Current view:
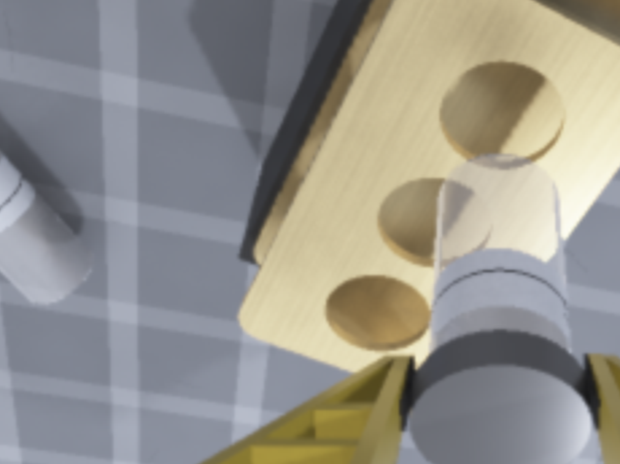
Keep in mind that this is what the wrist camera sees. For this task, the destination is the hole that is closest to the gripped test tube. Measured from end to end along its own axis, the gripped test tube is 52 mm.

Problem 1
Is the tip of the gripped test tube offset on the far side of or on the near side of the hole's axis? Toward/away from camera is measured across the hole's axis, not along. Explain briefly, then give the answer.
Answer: Tip at (499, 201), hole at (502, 117)
Gap along the axis ≈ 27.7 mm
Pushed straight in, it lands at (499, 111)
Its miss has a component of 6.1 px to the near side
Scale that way ≈ 4.53 px/mm
Offset = 6.1 / 4.53 = 1.3 mm
Answer: Near side
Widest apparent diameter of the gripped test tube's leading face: 109 px
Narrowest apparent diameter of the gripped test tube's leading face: 88 px
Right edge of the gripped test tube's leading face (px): (553, 201)
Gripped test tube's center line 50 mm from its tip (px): (500, 419)
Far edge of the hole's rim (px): (502, 169)
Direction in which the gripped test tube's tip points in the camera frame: [-0.02, -0.73, 0.69]
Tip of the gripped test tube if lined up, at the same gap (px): (503, 207)
